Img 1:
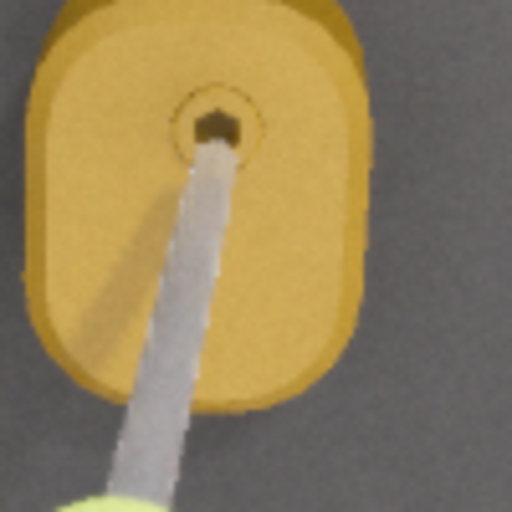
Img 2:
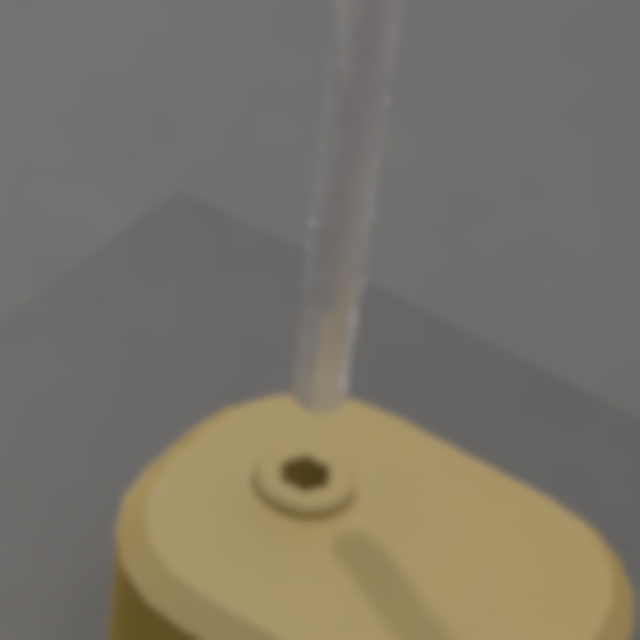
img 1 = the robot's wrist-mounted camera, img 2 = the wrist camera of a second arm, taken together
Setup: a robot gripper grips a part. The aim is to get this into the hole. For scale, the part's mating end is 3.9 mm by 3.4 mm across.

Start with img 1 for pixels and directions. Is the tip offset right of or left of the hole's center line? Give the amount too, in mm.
0.0 mm
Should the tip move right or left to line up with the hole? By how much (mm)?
0.0 mm
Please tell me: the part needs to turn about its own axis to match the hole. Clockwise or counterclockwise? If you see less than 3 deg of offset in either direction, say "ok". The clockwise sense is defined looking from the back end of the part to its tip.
Counterclockwise
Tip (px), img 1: (215, 160)
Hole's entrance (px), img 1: (217, 133)
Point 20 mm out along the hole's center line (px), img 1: (212, 211)
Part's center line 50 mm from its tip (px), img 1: (161, 396)
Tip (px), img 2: (318, 399)
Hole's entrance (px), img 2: (305, 472)
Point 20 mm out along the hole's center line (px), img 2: (340, 257)
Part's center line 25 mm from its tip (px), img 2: (354, 116)
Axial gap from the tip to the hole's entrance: 7.2 mm
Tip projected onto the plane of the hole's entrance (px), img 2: (306, 473)
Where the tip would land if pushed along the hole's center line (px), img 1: (216, 134)
